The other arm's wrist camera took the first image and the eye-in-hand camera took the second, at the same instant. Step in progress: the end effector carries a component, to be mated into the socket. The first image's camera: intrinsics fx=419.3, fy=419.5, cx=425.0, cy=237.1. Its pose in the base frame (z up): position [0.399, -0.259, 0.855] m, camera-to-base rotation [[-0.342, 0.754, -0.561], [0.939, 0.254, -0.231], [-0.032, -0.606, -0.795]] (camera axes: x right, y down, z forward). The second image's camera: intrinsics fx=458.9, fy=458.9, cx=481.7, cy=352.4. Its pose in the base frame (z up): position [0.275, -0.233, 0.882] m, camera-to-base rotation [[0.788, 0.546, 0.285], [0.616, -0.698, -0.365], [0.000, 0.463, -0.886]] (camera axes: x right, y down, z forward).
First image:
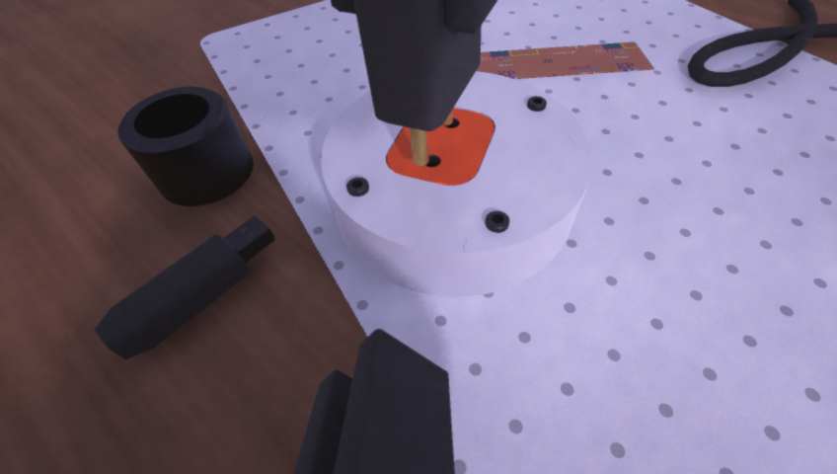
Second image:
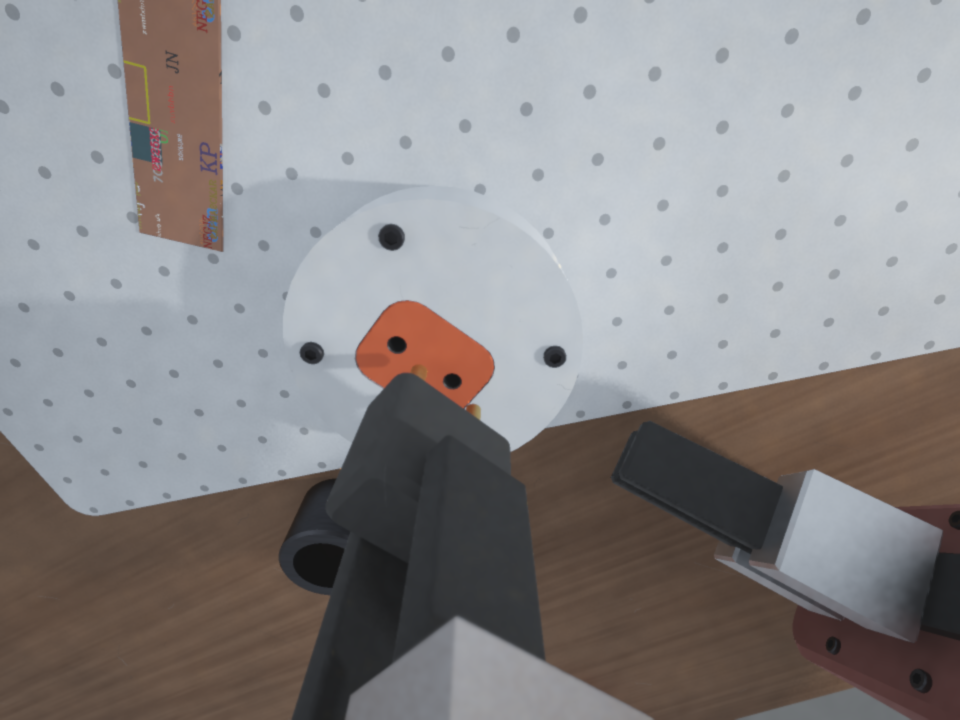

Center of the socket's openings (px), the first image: [442, 141]
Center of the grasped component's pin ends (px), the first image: [433, 141]
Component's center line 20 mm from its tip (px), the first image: [429, 78]
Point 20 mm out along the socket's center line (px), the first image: [441, 83]
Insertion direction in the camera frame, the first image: [0.03, 0.61, 0.80]
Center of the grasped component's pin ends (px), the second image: [447, 390]
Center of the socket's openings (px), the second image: [425, 363]
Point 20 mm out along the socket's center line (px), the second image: [416, 403]
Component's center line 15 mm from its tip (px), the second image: [440, 423]
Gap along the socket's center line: 6.3 mm
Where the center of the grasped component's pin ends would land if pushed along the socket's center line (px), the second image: [448, 378]
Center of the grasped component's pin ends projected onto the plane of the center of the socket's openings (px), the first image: [434, 157]
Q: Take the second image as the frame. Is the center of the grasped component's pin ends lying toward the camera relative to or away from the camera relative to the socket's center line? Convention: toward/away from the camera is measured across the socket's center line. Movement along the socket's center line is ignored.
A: Away
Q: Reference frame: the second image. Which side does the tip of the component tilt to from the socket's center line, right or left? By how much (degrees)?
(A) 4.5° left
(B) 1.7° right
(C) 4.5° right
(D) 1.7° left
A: B
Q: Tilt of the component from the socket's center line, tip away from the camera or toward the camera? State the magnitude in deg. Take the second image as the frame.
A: 1.9° toward
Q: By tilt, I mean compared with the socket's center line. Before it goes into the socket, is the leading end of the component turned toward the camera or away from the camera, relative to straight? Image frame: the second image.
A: toward
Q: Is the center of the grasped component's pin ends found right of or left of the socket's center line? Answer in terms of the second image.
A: Right
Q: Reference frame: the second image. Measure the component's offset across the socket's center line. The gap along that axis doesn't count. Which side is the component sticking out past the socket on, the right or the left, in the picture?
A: right
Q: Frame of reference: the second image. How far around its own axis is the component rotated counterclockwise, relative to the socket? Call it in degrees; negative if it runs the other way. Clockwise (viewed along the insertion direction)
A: -2.6
